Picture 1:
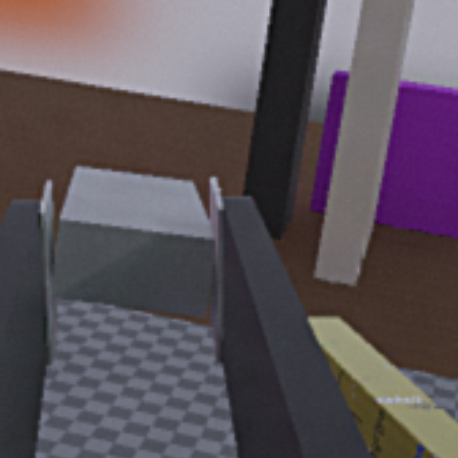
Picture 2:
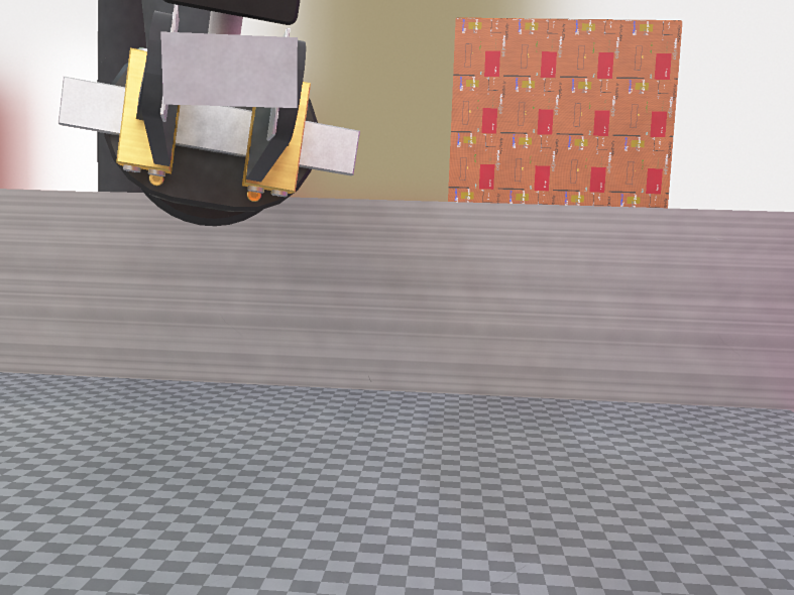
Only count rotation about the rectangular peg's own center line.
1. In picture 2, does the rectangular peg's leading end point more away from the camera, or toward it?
toward

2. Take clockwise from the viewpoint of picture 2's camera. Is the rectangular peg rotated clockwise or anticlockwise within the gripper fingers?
anticlockwise

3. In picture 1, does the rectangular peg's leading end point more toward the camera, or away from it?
away

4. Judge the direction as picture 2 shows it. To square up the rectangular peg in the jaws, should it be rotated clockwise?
yes

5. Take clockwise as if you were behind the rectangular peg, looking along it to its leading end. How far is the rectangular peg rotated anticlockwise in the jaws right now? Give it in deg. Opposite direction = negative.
-9
